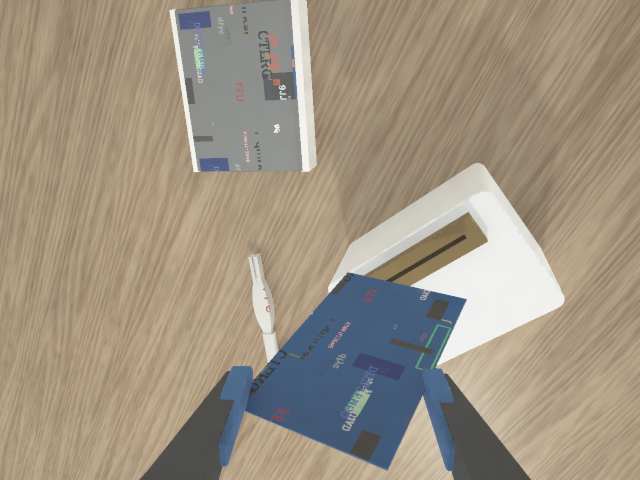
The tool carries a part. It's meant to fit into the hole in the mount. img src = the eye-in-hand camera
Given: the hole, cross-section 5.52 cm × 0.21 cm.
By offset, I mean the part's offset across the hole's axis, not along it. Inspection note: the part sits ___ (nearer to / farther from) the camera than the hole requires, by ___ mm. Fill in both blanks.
Farther from, 4.0 mm
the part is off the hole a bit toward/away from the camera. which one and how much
away, 4.0 mm
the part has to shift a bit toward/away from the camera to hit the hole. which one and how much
toward, 4.0 mm
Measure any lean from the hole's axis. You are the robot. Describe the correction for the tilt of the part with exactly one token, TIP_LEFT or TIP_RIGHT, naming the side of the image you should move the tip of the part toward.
TIP_LEFT
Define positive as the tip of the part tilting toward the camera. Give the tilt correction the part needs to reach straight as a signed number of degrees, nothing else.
-11
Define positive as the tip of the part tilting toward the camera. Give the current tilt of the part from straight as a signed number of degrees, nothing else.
11
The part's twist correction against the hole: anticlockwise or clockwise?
The twist correction is anticlockwise.
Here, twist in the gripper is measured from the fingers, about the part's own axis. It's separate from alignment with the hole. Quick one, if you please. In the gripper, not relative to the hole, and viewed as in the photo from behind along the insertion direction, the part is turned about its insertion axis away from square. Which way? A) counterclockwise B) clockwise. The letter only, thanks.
A
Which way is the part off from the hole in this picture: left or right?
left
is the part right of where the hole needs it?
no
